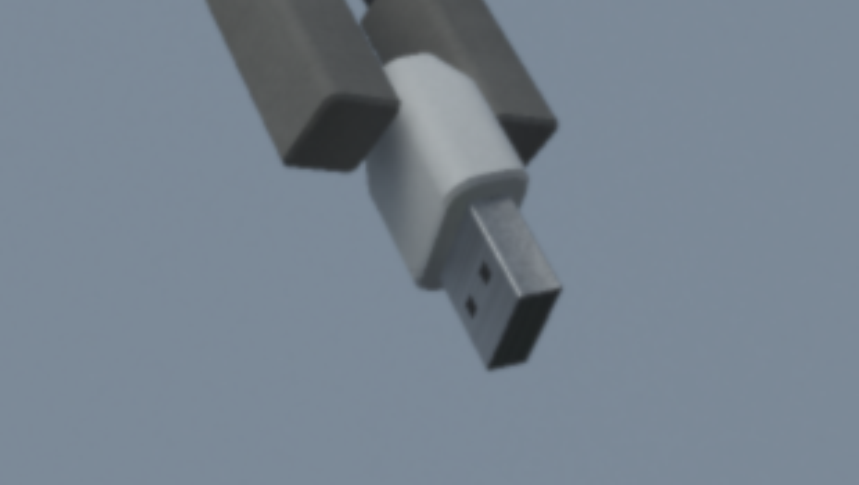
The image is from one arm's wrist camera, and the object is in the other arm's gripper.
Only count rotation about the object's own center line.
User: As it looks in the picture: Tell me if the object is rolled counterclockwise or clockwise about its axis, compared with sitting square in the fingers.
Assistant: counterclockwise

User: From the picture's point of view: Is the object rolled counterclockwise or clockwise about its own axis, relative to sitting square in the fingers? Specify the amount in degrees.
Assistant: counterclockwise, 21 deg

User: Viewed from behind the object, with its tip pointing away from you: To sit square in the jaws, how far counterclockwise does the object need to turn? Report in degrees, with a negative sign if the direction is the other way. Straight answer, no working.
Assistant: 21
